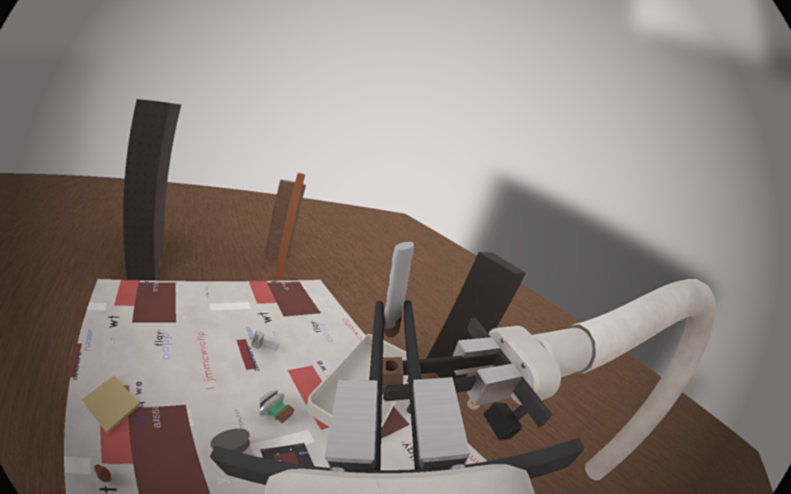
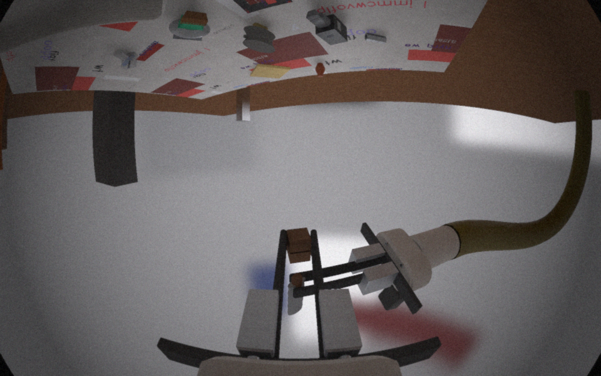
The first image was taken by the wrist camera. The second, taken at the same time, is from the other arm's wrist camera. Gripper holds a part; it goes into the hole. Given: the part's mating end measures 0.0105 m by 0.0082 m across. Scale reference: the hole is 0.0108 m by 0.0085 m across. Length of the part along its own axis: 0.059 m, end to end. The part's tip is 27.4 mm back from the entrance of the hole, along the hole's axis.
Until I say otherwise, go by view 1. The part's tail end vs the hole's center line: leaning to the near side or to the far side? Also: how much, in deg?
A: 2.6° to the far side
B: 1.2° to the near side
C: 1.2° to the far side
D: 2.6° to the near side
A

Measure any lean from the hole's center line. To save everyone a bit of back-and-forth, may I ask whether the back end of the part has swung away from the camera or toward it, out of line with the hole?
Away
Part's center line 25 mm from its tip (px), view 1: (395, 300)
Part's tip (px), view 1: (390, 334)
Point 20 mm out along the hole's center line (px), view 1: (390, 343)

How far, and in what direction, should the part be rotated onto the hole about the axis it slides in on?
29.0 degrees counterclockwise

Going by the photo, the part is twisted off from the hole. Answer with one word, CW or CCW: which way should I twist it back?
CCW
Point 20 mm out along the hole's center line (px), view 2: (297, 269)
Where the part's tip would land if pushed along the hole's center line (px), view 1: (390, 365)
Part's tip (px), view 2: (297, 274)
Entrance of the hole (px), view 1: (390, 365)
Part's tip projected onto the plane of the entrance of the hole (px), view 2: (298, 254)
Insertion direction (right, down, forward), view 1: [-0.01, 0.94, 0.35]
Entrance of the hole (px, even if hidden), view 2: (298, 255)
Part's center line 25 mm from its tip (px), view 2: (296, 291)
